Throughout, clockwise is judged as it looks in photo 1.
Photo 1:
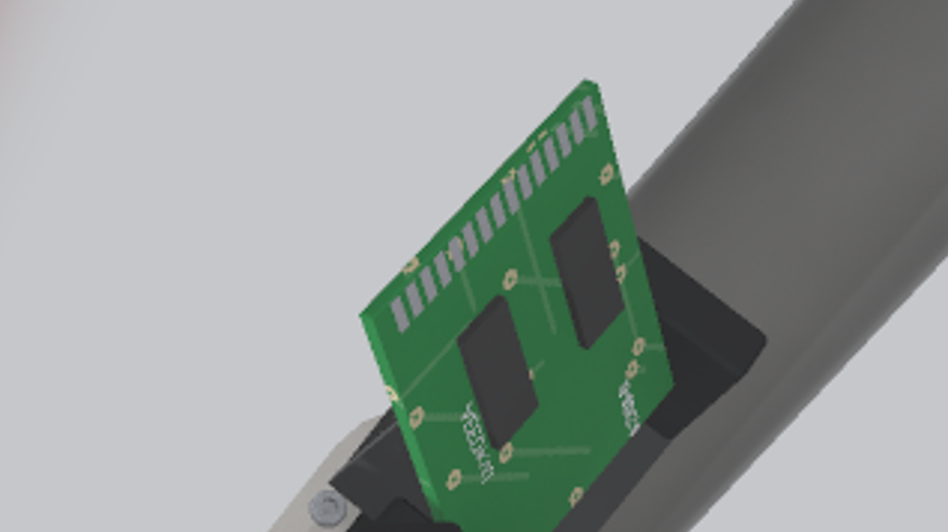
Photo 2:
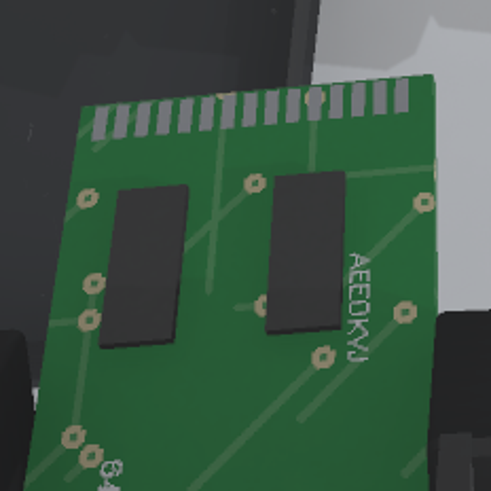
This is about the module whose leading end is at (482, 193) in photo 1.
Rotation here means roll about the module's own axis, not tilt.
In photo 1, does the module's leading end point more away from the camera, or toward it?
toward
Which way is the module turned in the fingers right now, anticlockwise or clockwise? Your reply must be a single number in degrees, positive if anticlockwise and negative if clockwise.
-5
